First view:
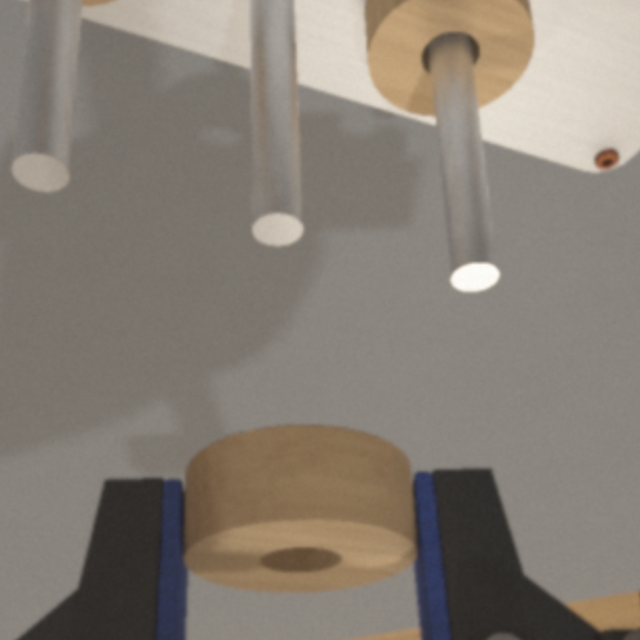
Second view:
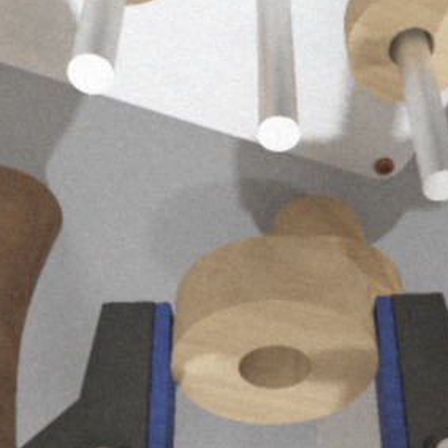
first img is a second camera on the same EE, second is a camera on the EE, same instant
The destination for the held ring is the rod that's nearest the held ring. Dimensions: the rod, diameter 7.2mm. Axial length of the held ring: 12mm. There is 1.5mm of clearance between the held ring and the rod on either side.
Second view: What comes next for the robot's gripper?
Shift the held ring 1.9 mm right. Then push it straight on.
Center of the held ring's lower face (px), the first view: (298, 472)
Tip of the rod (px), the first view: (277, 230)
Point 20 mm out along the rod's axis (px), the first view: (280, 352)
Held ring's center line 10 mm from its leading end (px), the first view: (300, 547)
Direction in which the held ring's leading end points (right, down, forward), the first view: [-0.03, -0.93, 0.36]
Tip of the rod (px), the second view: (278, 134)
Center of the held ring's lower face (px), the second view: (273, 303)
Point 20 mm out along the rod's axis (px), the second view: (282, 213)
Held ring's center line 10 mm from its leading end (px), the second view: (274, 358)
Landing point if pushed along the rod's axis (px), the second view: (268, 138)
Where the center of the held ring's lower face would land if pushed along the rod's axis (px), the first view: (290, 225)
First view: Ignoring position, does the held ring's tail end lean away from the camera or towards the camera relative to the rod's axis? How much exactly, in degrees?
0°
